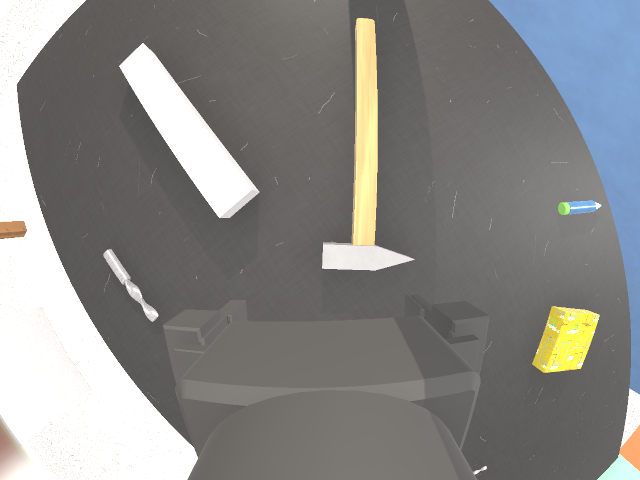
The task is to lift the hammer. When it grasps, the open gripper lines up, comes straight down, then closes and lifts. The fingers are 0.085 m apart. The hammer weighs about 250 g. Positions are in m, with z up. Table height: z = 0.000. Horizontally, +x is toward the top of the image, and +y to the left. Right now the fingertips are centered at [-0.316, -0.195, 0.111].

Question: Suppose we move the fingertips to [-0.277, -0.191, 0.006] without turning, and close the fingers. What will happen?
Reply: A finger hits the hammer on the way in.

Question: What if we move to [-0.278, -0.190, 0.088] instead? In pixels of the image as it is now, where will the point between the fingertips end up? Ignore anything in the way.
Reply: [318, 243]

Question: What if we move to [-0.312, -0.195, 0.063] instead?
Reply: [325, 288]

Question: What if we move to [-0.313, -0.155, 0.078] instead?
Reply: [264, 296]

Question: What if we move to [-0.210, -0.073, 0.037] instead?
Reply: [181, 158]

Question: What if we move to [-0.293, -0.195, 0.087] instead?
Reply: [325, 268]

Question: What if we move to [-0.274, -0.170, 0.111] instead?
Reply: [277, 239]

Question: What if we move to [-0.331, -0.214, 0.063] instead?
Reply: [352, 315]
